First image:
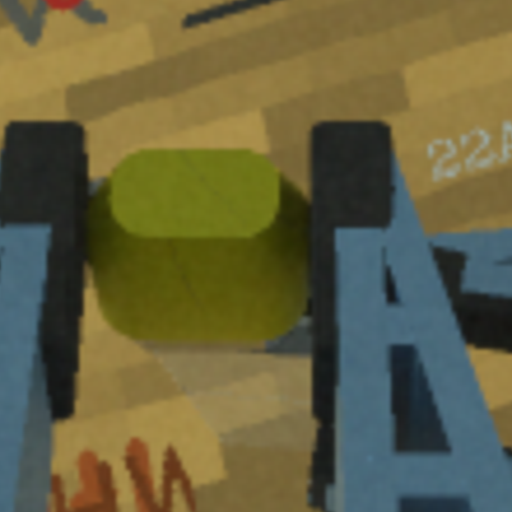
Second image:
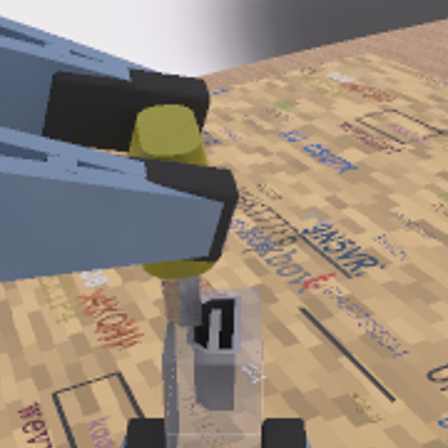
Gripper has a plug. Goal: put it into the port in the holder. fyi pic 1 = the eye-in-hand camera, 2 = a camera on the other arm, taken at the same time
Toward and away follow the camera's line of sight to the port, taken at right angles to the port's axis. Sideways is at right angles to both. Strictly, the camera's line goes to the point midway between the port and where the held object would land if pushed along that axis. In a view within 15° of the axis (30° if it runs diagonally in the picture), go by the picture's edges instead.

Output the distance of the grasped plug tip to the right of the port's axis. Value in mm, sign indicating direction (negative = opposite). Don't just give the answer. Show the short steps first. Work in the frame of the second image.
Leading end at [178, 295], port at [214, 323]
Gap along the axis ≈ 1.8 mm
Pushed straight in, it lands at [179, 306]
Its miss has a component of 34.6 px left
Scale that way ≈ 7.45 px/mm
Offset = 34.6 / 7.45 = 4.6 mm
So: -4.6
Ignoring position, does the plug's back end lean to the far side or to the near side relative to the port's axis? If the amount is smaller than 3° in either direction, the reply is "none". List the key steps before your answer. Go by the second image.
If it were straight, the plug would be seen about 64° from end-on
It's seen about 50° from end-on
Its back end leans 64 - 50 = 14° to the near side, so its leading end points to the far side
So: Near side
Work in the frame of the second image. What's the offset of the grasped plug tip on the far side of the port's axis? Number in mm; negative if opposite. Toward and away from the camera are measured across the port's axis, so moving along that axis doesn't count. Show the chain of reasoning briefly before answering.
The second image: leading end at [178, 295], port at [214, 323]
The first image: leading end at [206, 328], port at [280, 287]
Let g be the gap along the axis, d the offset away from the second image's camera, and s the offset to the right in the second image
s ≈ -4.6 mm
In the second image it looks 4.0 mm out along the axis: 0.89 g + 0.46 d + 0.01 s = 4.0
In the first image it looks -7.0 mm across the axis (right is positive): -0.84 d + 0.54 s = -7.0
Solving: g = 1.8 mm, d = 5.4 mm
So: 5.4
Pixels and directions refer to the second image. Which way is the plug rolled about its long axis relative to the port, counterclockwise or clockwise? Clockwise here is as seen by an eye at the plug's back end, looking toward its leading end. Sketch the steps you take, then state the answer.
Across its leading end, its midline runs from [162, 297] to [195, 293]
Matched to the port, that would run from [162, 295] to [195, 294]
So it's rolled about 10° counterclockwise
So: Counterclockwise
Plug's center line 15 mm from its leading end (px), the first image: [200, 255]
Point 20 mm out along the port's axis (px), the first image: [217, 175]
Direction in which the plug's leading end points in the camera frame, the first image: [0.01, 0.54, 0.84]
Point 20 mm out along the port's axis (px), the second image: [211, 180]
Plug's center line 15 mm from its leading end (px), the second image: [172, 204]
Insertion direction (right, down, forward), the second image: [0.00, 0.88, 0.48]
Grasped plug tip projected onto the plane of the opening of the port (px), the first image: [211, 336]
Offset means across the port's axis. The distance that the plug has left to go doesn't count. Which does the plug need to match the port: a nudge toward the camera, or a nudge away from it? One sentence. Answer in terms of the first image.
It needs a nudge away from the camera.
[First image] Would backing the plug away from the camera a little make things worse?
No
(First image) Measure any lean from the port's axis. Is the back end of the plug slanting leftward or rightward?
It slants rightward.
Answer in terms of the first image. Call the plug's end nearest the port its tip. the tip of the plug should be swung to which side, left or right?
right
